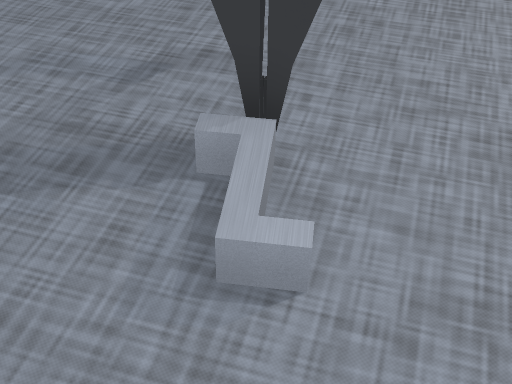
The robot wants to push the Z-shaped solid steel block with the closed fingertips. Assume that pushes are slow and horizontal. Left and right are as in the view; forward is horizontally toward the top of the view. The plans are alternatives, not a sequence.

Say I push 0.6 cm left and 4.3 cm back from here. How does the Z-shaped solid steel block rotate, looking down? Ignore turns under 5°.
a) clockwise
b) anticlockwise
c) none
c

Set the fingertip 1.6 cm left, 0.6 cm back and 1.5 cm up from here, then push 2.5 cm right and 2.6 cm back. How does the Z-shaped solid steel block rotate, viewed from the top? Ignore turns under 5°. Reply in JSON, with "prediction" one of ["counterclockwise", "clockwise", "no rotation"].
{"prediction": "clockwise"}

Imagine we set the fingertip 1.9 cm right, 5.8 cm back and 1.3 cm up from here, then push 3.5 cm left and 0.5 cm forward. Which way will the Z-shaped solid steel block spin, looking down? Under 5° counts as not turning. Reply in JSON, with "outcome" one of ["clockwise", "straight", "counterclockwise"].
{"outcome": "counterclockwise"}

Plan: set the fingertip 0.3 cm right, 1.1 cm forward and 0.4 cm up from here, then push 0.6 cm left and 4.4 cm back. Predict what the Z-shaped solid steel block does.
It slides along with almost no turn.

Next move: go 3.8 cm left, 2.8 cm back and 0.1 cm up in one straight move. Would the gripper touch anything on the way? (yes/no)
yes

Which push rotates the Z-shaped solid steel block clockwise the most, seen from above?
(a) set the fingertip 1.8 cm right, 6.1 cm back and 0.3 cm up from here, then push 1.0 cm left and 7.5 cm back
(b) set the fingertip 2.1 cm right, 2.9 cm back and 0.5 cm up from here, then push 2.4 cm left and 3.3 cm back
(a)

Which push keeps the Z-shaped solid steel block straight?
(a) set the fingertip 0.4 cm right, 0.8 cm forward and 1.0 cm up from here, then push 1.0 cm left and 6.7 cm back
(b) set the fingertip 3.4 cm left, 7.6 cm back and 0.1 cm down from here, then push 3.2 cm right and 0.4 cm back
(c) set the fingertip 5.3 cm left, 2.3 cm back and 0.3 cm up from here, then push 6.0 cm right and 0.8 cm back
(a)

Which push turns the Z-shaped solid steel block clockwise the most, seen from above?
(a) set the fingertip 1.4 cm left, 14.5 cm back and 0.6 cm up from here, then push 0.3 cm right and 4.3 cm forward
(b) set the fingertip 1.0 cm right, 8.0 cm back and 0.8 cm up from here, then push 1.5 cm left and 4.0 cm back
(b)

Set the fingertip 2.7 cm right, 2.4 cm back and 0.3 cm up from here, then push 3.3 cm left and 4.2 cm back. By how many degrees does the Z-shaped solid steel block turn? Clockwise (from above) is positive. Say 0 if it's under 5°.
-19

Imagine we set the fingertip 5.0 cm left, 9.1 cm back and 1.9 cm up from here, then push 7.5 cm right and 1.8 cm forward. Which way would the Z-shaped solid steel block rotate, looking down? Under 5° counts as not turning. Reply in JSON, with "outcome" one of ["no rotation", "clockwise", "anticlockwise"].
{"outcome": "anticlockwise"}

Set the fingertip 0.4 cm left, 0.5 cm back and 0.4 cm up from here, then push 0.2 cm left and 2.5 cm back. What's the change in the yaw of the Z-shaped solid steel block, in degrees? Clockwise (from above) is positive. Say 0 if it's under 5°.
0

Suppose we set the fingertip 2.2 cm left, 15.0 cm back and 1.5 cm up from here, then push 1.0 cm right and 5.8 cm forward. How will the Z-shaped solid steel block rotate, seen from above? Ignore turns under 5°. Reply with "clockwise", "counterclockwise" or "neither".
neither

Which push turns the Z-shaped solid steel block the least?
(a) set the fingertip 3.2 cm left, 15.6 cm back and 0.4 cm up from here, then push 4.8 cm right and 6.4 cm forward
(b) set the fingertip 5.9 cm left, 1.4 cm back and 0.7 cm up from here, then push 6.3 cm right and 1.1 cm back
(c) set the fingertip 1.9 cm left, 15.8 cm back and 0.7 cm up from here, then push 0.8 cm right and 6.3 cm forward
(c)
